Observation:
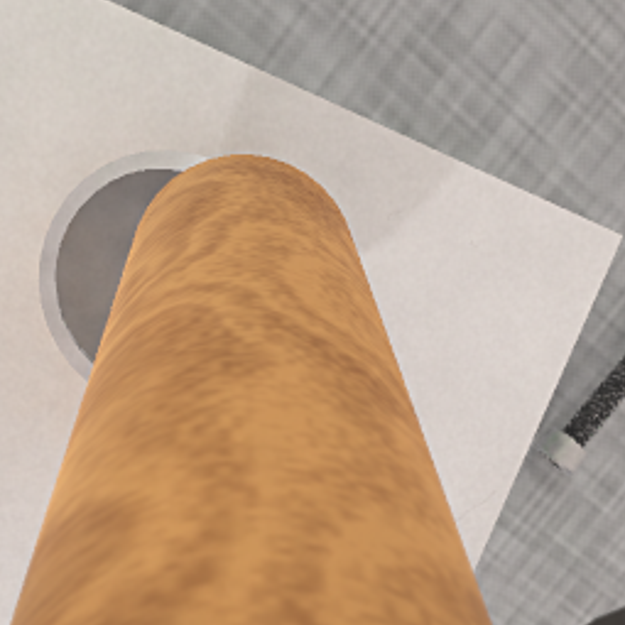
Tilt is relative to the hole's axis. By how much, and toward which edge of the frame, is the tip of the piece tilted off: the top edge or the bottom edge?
11° toward the top edge
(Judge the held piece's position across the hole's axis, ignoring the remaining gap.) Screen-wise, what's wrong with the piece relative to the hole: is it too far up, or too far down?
It's too far up on the screen.
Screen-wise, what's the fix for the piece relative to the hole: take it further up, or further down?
Take it further down on the screen.
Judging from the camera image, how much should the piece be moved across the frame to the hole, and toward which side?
8.5 mm toward the left
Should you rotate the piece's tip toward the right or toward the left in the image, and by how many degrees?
Toward the left, 8°
